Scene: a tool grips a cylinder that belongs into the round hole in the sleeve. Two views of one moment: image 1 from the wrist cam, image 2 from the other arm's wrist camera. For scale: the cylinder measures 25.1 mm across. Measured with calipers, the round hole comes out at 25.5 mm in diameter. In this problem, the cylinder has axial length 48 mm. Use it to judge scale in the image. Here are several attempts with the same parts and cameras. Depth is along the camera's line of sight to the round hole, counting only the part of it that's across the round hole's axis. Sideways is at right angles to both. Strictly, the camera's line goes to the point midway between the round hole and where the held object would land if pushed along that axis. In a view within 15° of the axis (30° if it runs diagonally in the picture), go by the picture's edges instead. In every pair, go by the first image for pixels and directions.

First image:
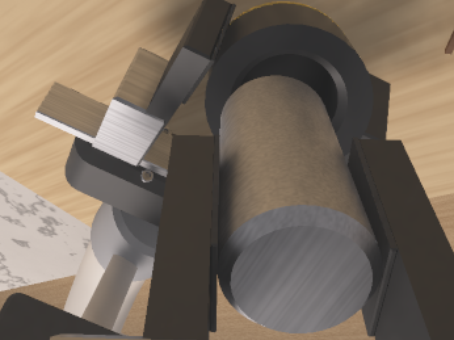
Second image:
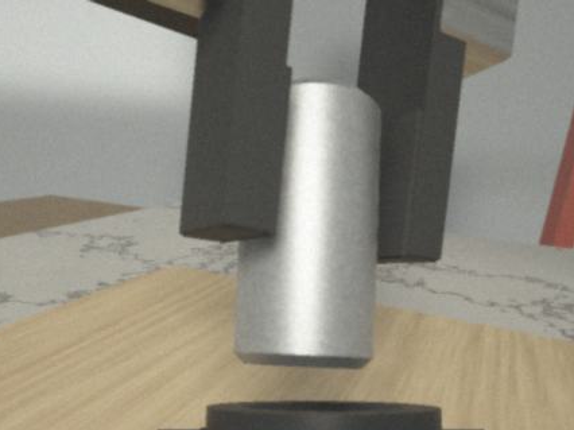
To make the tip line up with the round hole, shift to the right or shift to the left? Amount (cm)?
Right, 0.43 cm
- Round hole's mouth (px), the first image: [288, 104]
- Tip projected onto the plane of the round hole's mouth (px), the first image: [271, 106]
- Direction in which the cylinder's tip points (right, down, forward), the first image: [0.02, -0.36, 0.93]

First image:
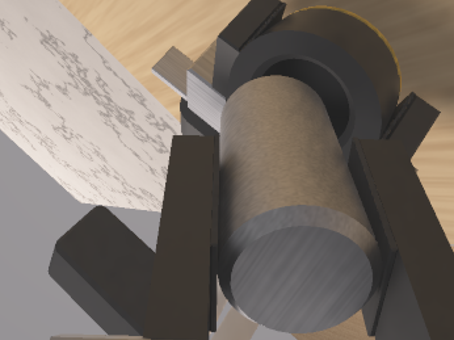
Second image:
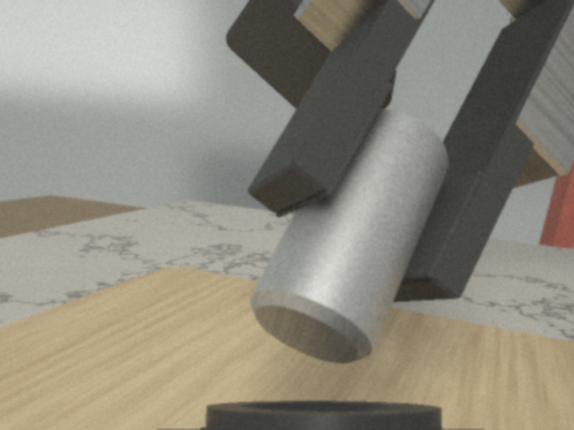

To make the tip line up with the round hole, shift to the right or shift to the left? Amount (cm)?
Right, 0.26 cm
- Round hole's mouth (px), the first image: [298, 107]
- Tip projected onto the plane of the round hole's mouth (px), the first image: [293, 97]
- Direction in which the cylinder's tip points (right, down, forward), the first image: [0.02, -0.36, 0.93]
